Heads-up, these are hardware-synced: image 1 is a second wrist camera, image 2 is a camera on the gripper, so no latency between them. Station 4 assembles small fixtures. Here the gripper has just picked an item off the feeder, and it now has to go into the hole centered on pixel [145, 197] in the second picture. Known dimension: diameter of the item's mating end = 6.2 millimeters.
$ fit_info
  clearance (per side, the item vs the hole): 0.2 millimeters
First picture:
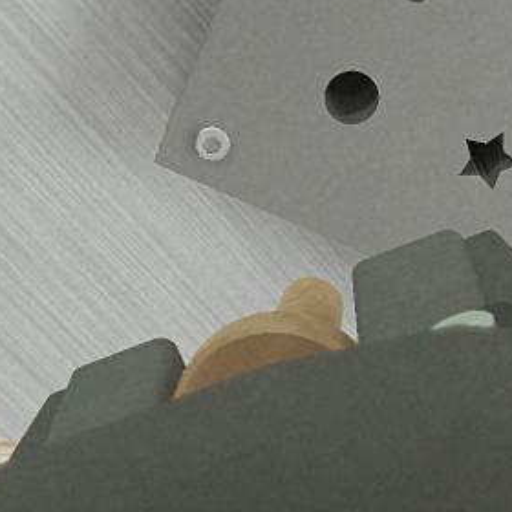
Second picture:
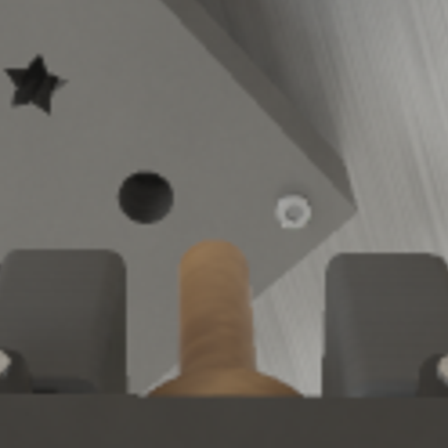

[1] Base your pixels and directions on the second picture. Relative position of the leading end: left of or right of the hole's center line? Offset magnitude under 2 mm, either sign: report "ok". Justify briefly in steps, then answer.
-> Leading end at (213, 269), hole at (145, 197)
Gap along the axis ≈ 40.8 mm
Pushed straight in, it lands at (217, 141)
Its miss has a component of 65.1 px right
Scale that way ≈ 8.44 px/mm
Offset = 65.1 / 8.44 = 7.7 mm
Answer: right

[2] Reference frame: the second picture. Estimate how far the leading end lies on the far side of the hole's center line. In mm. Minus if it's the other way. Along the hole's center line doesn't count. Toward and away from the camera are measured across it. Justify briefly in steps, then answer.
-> The second picture: leading end at (213, 269), hole at (145, 197)
The first picture: leading end at (311, 308), hole at (351, 97)
Let g be the gap along the axis, d the offset away from the second picture's camera, and s the offset to the right in the second picture
s ≈ 7.7 mm
In the second picture it looks 5.2 mm out along the axis: 0.32 g + 0.94 d - 0.07 s = 5.2
In the first picture it looks 18.9 mm out along the axis: 0.25 g - 0.96 d + 0.11 s = 18.9
Solving: g = 41.5 mm, d = -8.0 mm
Answer: -8.0

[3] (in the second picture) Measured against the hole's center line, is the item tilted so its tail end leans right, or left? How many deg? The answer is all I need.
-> right, 3 deg

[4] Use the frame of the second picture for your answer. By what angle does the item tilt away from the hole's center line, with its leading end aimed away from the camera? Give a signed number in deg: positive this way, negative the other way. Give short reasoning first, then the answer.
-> Leading end at (213, 269)
10 mm back along its center line: (216, 330)
If it were straight, that would be at (212, 314)
The difference has a component of 16.2 px away from the camera
At about 11.09 px/mm, that's 16.2 / 11.09 = 1.5 mm
Its tail end leans asin(1.5 / 10) = 9° that way, so its leading end points towards the camera
Answer: -9
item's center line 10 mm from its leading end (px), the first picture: (302, 341)
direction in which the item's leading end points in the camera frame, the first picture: [0.07, -0.24, 0.97]
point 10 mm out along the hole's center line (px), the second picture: (140, 226)
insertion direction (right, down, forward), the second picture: [-0.02, -0.33, 0.94]
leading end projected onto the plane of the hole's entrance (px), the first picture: (308, 175)
